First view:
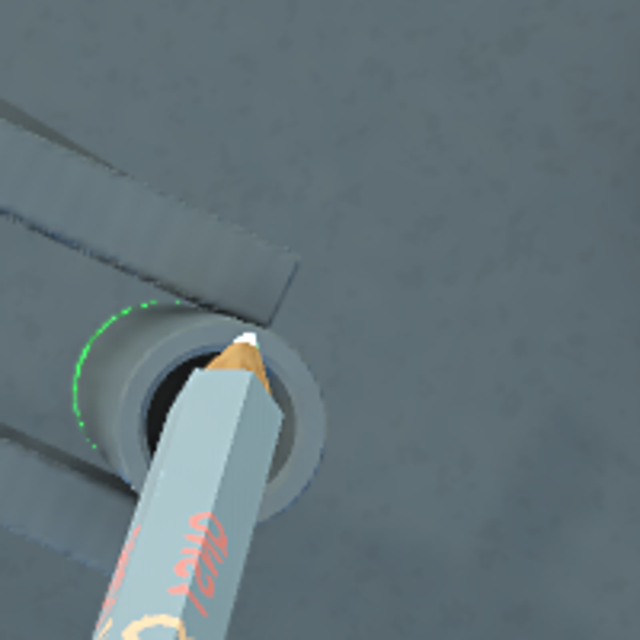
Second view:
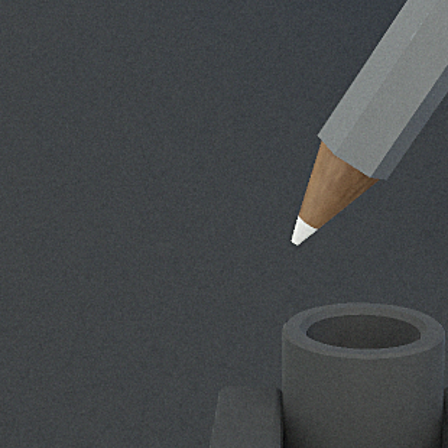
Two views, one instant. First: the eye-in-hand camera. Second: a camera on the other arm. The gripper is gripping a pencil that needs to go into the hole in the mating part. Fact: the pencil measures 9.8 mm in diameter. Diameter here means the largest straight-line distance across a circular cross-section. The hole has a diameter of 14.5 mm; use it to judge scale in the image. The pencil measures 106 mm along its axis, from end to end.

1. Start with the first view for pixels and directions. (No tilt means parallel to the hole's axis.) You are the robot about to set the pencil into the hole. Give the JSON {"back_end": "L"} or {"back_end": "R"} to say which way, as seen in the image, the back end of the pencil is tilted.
{"back_end": "L"}
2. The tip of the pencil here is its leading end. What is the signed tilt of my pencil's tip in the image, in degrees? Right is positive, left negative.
17°
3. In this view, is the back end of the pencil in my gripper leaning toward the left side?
Yes
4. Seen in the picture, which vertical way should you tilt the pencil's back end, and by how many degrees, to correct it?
Up, 28°
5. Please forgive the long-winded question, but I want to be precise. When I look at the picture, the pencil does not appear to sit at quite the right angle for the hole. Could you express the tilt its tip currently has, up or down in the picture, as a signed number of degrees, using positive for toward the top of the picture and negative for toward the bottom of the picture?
+28°
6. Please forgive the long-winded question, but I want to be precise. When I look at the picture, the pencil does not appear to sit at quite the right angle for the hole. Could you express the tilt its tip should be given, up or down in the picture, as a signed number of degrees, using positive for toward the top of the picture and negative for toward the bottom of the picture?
-28°
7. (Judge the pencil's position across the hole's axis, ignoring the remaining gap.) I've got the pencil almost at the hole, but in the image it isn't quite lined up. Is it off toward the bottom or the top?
top
